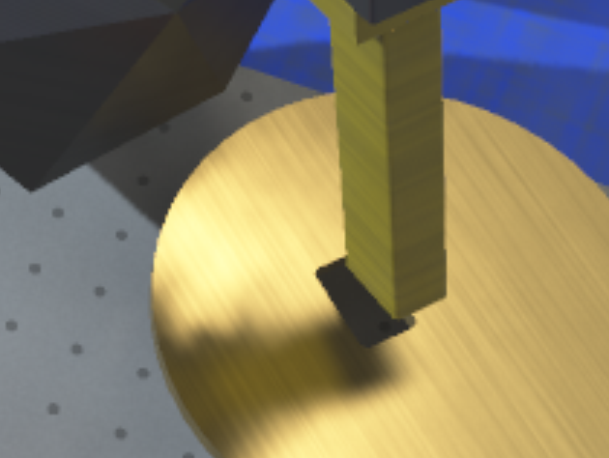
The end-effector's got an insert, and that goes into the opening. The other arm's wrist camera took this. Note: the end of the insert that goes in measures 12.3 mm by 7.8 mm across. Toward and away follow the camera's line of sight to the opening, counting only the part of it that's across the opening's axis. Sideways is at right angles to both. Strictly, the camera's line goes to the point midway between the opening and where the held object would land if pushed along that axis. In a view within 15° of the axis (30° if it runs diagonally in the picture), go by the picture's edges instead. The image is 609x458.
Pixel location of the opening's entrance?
x=365, y=297
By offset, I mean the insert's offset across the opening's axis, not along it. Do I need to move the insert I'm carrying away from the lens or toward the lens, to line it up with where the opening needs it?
I need to move it away from the lens.
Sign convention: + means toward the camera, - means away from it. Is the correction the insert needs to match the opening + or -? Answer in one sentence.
The correction is -.
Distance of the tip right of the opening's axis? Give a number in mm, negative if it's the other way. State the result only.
+2.5
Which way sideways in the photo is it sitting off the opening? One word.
right
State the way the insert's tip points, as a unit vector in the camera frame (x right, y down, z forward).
[0.21, 0.69, 0.69]
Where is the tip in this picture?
x=396, y=279
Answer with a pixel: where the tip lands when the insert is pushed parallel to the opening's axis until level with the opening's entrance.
x=375, y=318
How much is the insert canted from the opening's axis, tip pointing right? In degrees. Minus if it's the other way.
+19
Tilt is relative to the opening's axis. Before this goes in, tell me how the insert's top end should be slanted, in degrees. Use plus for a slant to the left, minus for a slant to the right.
-19°
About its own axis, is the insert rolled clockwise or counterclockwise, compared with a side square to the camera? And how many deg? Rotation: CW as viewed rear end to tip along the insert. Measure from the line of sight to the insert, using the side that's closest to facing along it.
31° counterclockwise
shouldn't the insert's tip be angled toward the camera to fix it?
no
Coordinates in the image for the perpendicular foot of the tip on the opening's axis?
x=385, y=257
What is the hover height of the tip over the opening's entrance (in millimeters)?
11.7
